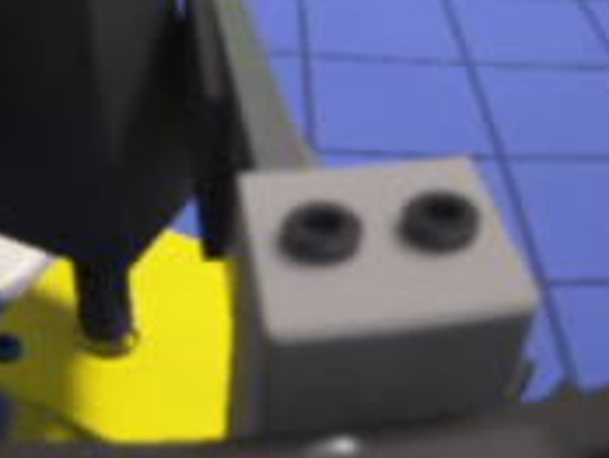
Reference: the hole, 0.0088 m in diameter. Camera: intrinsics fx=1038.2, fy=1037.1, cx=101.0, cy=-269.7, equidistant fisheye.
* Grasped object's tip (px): [106, 325]
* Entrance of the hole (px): [106, 336]
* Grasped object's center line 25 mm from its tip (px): [91, 192]
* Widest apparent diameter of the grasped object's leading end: 55 px
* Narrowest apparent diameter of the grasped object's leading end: 36 px
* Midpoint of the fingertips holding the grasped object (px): [78, 25]
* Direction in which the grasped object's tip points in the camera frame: [0.08, 0.97, 0.21]
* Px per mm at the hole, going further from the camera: 4.8
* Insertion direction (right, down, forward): [-0.05, 0.98, 0.21]
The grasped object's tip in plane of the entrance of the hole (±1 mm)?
Yes
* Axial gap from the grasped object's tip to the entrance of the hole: 1 mm
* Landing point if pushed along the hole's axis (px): [106, 328]
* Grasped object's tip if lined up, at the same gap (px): [107, 334]
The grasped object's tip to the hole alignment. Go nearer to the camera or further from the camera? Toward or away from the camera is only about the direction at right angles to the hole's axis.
Nearer
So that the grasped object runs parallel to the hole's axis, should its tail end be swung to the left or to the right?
Right
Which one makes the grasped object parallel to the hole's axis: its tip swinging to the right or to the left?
Left
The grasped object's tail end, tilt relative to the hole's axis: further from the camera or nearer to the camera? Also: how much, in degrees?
1° nearer
